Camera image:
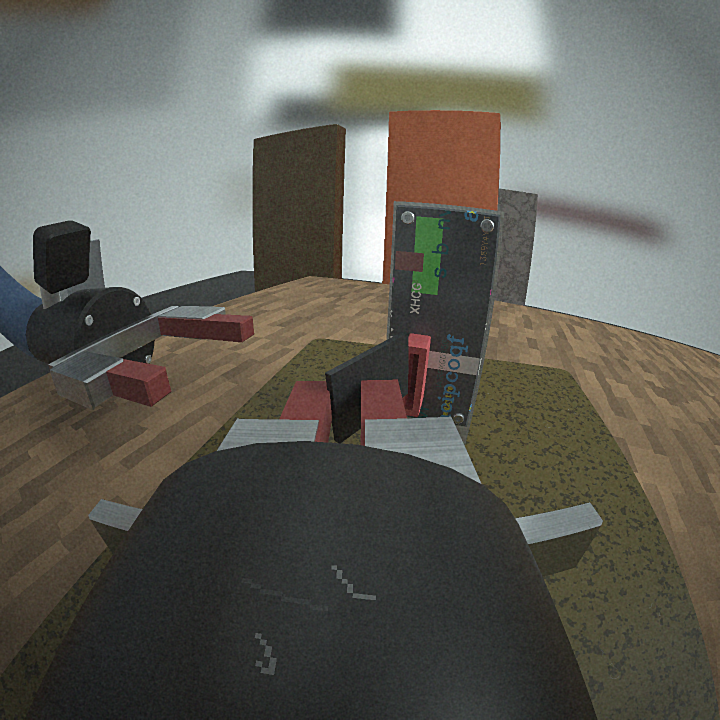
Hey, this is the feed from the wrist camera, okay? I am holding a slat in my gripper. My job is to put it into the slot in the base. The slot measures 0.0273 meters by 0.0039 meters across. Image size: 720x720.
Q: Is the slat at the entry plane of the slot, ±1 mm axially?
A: no

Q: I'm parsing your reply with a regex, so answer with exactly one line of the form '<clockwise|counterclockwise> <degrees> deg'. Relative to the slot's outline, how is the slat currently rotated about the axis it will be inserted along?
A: counterclockwise 4 deg
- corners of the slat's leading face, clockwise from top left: (402,331), (408,332), (408,393), (403,391)
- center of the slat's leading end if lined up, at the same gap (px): (406,396)
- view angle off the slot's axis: 28°

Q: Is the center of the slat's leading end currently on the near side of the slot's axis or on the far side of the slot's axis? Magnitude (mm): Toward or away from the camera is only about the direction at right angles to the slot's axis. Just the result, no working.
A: 13.3 mm to the near side

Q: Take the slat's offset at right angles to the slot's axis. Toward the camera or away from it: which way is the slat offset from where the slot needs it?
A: Toward

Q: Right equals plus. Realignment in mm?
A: 4.9 mm

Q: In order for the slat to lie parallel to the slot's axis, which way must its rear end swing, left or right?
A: right

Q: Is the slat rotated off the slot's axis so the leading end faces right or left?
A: right

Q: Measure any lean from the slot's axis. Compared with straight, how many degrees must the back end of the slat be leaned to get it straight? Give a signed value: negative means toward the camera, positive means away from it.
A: -12°
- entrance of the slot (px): (411,383)
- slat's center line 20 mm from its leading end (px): (371,385)
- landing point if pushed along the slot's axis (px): (410,352)
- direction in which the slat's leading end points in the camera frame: [0.67, -0.37, 0.64]
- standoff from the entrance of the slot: 11.8 mm
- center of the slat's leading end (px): (405,363)
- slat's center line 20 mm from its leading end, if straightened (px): (395,387)
